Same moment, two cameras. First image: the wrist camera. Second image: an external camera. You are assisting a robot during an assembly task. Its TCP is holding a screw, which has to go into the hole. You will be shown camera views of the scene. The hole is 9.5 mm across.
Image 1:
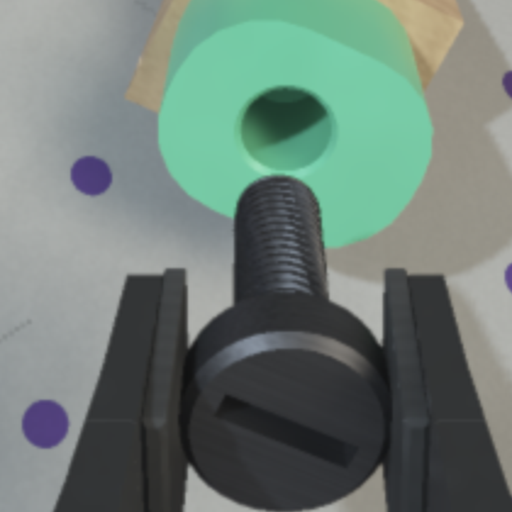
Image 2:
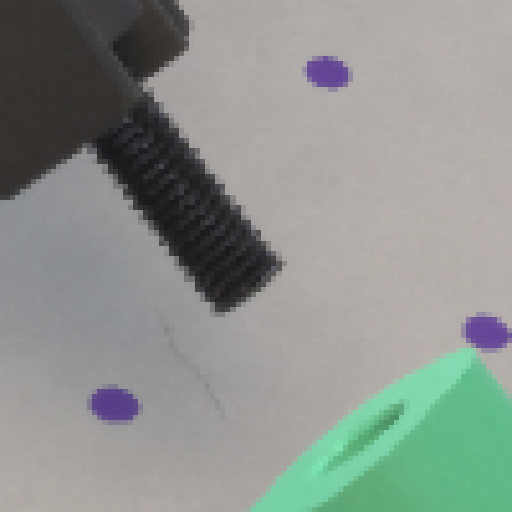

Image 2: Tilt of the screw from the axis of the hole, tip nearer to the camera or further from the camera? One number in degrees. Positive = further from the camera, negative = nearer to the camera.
0.9
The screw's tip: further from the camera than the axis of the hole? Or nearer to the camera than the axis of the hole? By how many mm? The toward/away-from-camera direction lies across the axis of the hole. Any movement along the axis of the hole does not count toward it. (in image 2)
0.9 mm further
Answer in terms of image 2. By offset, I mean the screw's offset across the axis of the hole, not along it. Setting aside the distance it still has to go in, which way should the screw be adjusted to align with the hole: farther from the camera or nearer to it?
Nearer
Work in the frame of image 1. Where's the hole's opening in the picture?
[286, 132]
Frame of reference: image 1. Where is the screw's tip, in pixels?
[277, 210]
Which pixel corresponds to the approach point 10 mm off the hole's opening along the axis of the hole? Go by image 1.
[287, 178]
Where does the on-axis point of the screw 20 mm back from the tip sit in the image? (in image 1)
[282, 339]
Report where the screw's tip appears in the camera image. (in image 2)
[249, 290]
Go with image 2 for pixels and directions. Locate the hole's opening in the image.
[357, 440]
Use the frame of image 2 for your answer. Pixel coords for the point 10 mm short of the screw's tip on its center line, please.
[181, 200]
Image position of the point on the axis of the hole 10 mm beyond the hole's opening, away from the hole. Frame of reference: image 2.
[289, 350]
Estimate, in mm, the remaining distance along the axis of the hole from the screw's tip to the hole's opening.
16.3 mm
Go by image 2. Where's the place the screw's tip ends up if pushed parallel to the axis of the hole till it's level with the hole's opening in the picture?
[360, 435]
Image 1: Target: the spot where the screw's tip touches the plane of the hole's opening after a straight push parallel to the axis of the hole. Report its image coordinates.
[276, 132]
